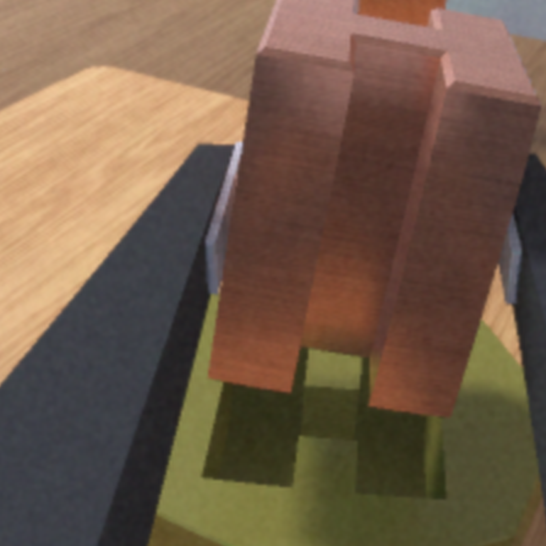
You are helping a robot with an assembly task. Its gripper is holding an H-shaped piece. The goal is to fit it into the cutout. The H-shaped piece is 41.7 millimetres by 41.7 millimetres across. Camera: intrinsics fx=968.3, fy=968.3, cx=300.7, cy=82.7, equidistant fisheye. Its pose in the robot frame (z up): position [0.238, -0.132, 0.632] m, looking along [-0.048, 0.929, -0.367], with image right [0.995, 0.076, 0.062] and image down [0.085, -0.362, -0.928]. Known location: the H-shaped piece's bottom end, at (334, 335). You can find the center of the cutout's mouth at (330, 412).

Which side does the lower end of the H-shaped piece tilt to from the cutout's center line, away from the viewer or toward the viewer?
Toward

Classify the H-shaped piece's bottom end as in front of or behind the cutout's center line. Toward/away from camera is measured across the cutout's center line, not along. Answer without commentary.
Behind

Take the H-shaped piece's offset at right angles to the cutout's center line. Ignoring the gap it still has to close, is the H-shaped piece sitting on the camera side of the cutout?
No

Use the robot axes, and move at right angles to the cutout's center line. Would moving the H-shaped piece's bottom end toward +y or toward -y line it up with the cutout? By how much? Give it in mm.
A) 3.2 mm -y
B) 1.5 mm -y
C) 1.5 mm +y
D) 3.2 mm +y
B

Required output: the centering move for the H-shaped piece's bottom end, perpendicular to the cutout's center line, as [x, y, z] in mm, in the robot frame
[0.8, -1.5, 0.0]

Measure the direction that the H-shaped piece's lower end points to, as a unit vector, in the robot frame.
[-0.10, -0.03, -0.99]

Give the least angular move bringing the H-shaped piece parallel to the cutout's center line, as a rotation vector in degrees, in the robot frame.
[2, -6, 0]

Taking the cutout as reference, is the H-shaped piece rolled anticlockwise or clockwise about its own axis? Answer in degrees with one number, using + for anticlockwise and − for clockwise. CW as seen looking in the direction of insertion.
0

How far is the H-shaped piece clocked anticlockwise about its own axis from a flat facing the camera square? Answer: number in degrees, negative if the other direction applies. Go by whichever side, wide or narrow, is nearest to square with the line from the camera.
5

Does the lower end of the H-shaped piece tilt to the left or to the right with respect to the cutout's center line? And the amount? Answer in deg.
Left, 6°

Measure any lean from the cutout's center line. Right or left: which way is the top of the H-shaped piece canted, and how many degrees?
Right, 6 degrees
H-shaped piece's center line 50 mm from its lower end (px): (387, 87)
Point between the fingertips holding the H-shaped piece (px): (366, 169)
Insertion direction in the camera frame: [-0.06, 0.93, 0.37]
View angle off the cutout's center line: 49°
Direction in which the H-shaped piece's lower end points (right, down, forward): [-0.16, 0.93, 0.34]
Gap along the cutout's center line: 17.9 mm
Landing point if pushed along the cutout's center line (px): (326, 407)
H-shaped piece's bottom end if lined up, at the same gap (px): (337, 340)
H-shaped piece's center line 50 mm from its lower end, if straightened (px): (357, 86)
